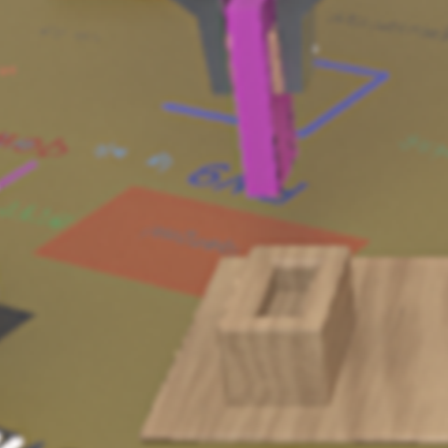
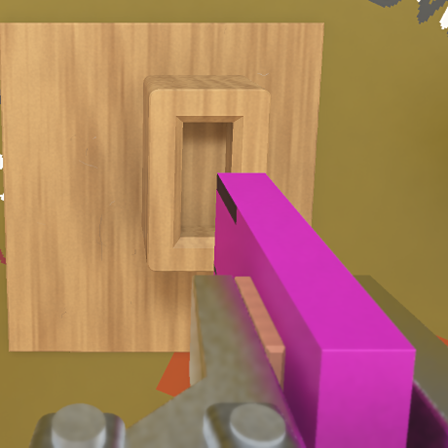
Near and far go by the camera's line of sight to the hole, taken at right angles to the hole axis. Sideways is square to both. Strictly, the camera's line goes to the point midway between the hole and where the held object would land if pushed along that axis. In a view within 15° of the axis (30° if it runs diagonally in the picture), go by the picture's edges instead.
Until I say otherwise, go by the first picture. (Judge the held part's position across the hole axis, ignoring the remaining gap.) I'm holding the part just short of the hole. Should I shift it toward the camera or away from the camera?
I should shift it away from the camera.

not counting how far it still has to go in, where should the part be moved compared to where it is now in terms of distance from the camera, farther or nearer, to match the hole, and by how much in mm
farther, 1 mm
